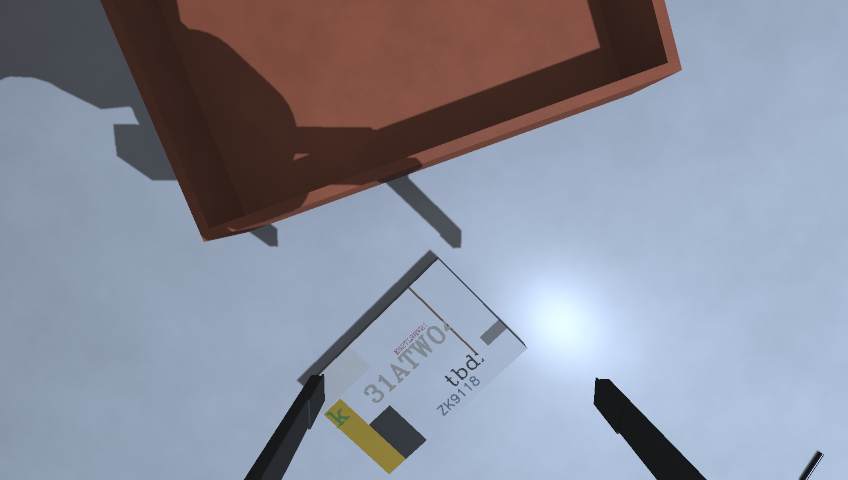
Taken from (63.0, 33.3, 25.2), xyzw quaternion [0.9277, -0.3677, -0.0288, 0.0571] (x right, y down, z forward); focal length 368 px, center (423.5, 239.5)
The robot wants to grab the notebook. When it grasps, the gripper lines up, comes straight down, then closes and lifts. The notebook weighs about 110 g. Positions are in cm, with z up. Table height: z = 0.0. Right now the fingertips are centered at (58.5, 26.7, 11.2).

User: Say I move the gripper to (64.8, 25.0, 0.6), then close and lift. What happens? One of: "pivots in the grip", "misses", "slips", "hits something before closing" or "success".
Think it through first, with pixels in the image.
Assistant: Open fingertips: (451, 263) and (613, 264)
Their height above the table: 0.6 cm
Way in: a finger hits the notebook at (450, 272).
Answer: hits something before closing
